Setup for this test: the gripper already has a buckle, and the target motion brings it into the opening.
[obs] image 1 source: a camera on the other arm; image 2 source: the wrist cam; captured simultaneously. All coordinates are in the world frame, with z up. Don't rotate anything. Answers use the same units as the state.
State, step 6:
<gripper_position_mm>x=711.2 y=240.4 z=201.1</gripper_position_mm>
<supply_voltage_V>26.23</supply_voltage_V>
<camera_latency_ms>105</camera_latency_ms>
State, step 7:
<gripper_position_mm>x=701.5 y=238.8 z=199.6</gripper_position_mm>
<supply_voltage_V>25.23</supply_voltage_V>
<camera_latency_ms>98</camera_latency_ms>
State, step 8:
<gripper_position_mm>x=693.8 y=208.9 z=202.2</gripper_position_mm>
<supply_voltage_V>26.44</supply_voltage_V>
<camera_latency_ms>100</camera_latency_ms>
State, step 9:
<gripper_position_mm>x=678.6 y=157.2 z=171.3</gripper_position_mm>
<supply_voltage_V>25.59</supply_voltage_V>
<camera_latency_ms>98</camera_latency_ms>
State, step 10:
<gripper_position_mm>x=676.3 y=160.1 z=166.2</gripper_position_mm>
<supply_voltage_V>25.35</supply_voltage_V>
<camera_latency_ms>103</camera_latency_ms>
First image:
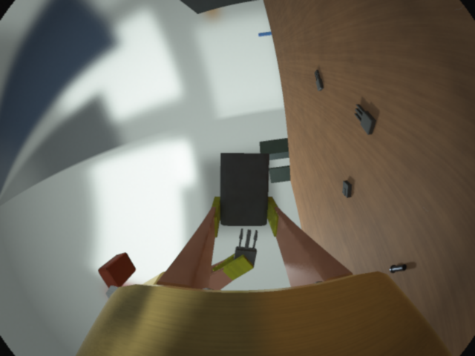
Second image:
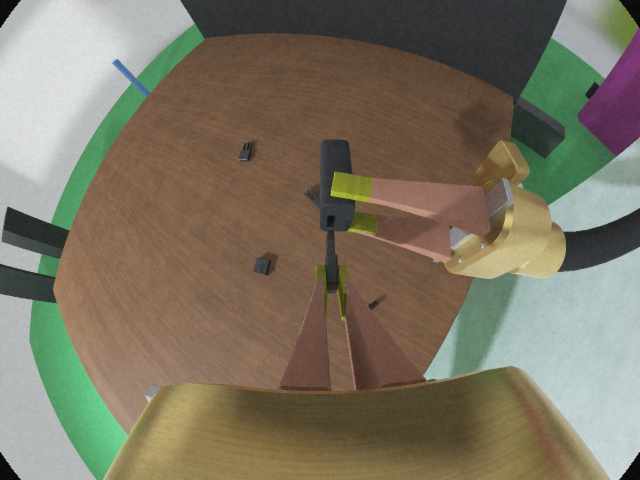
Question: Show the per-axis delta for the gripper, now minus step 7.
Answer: x=-25.2 y=-78.7 z=-33.4
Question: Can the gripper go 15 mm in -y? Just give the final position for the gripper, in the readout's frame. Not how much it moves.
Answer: x=676.3 y=145.1 z=166.2
